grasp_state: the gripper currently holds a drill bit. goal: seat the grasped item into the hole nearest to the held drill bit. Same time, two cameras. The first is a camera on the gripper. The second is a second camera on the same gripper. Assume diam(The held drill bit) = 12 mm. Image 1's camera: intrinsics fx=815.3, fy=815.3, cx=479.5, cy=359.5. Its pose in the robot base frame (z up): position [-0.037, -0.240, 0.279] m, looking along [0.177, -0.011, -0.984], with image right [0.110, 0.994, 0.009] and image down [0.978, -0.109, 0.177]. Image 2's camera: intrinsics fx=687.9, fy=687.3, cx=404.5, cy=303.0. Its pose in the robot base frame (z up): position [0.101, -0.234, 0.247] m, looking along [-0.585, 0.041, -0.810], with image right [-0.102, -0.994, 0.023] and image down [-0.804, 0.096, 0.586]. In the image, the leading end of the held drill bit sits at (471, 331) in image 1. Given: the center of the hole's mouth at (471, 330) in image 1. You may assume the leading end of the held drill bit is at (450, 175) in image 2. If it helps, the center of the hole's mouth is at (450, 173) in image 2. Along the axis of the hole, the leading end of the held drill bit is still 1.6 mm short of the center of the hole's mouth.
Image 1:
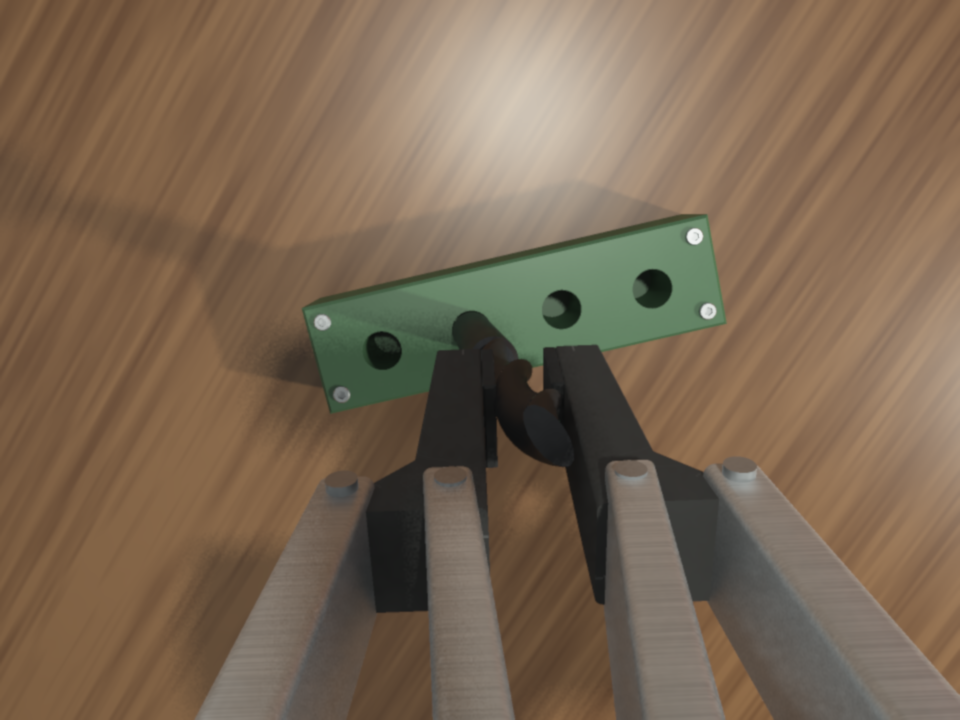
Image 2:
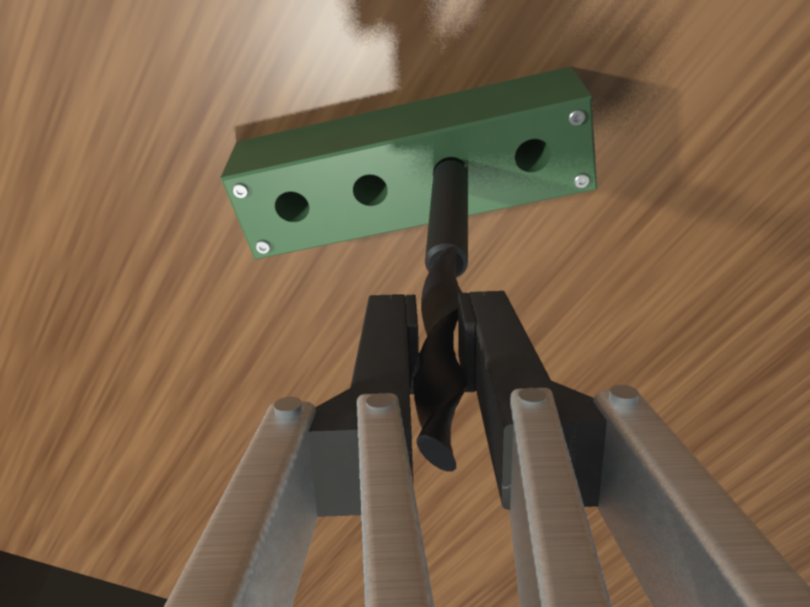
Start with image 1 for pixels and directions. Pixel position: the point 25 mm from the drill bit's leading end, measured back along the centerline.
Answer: (480, 343)
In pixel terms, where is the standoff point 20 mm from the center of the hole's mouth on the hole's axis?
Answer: (471, 340)
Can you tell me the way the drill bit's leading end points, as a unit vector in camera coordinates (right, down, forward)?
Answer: [-0.11, -0.17, 0.98]
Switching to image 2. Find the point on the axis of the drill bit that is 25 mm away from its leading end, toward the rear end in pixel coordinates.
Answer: (448, 210)
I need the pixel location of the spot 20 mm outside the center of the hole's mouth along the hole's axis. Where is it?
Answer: (455, 200)
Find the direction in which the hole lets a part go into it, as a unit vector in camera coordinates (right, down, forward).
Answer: [-0.02, -0.59, 0.81]
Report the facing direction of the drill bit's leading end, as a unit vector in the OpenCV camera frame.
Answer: [0.08, -0.59, 0.80]
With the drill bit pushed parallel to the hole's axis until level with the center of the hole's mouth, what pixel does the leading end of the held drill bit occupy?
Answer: (450, 173)
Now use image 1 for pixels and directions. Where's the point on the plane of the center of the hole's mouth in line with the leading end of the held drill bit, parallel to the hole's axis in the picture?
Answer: (471, 330)
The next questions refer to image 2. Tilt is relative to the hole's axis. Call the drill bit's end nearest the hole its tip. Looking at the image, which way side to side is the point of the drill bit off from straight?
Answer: Right
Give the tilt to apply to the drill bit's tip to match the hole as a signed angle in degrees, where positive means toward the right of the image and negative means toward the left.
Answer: -6°
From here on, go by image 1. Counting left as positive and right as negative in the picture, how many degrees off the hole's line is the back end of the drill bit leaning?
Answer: -6°
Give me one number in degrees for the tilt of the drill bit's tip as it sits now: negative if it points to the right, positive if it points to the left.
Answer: +6°
